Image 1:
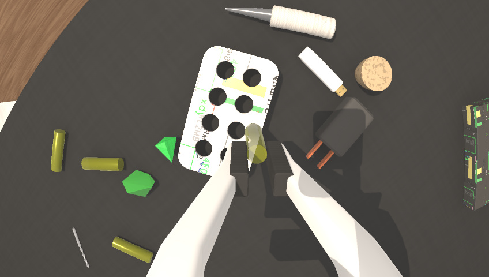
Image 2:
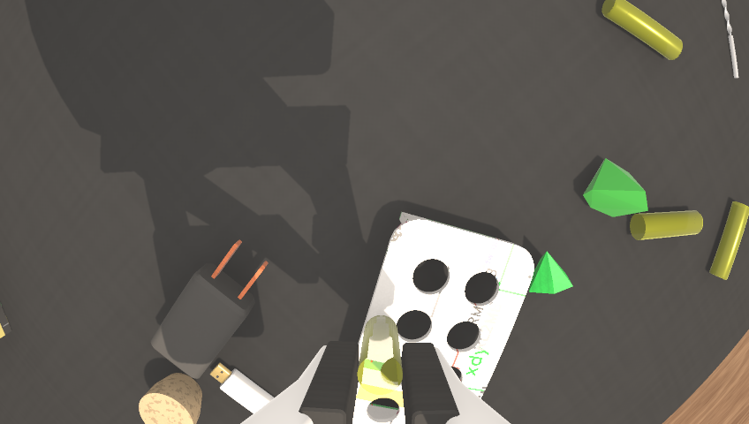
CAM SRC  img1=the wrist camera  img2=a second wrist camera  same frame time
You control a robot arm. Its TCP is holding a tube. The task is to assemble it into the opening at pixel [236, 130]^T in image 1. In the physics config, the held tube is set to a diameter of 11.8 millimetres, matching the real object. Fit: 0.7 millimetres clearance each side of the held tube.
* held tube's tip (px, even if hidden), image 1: (253, 130)
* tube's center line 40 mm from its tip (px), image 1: (256, 153)
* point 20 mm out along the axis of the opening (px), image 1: (234, 135)
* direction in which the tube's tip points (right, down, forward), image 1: [-0.02, -0.35, 0.94]
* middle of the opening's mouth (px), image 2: (414, 327)
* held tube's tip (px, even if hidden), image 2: (380, 330)
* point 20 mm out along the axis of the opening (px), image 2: (422, 354)
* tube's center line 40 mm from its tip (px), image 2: (380, 373)
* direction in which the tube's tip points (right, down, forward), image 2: [0.02, 0.00, 1.00]
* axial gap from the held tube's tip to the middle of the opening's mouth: 1.1 mm
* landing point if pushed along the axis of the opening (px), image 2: (380, 328)
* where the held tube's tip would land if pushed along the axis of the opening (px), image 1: (253, 130)

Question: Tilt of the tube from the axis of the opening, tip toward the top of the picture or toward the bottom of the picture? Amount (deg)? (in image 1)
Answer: up, 10 degrees

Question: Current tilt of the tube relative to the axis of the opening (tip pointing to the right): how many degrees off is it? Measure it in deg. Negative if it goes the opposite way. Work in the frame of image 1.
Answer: -4

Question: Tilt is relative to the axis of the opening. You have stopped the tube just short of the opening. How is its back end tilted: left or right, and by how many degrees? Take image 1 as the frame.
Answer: Right, 4°
